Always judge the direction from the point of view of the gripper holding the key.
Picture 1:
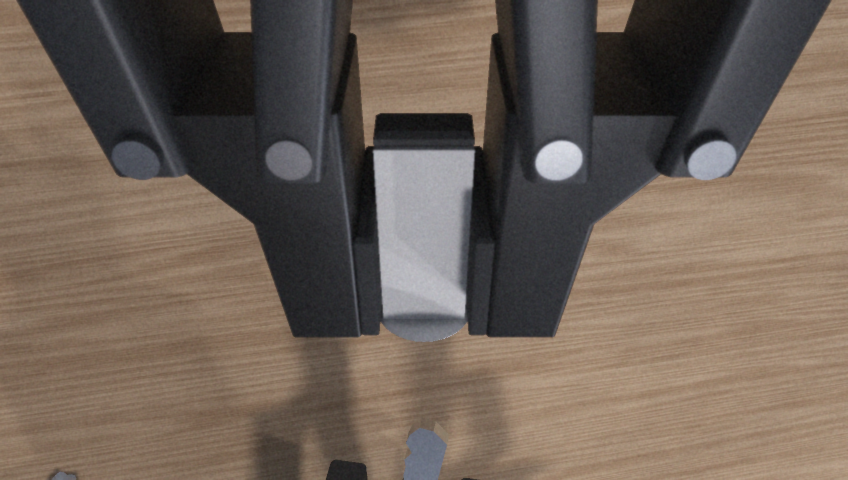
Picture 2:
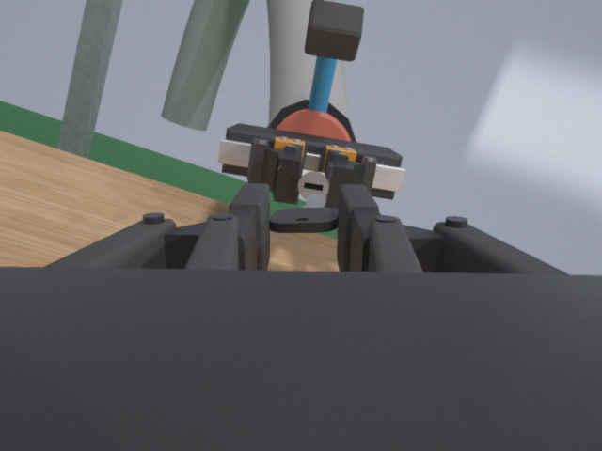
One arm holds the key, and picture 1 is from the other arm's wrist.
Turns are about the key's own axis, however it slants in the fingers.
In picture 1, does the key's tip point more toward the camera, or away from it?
toward

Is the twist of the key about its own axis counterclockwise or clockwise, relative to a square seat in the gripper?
counterclockwise

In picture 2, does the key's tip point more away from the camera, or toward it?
away
